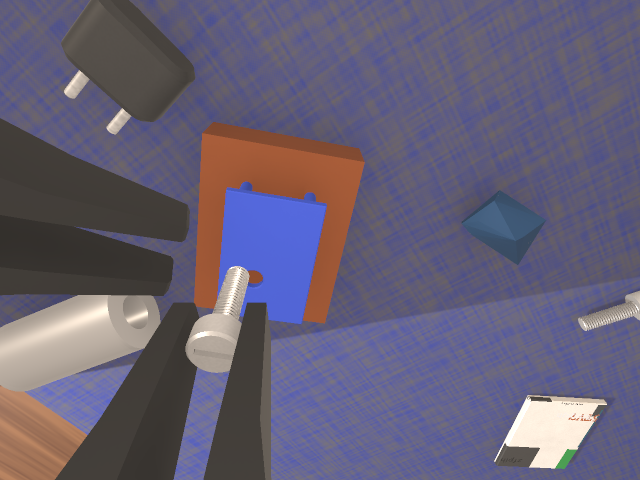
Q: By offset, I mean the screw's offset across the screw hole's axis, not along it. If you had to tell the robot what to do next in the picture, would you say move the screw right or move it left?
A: I'd say move it right.
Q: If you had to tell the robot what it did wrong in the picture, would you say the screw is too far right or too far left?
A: I'd say it's too far left.
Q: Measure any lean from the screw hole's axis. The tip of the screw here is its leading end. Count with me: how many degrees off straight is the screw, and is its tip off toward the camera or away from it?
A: 2 degrees, toward the camera.
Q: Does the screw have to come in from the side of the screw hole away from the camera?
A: No
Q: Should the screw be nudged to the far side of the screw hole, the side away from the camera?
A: Yes
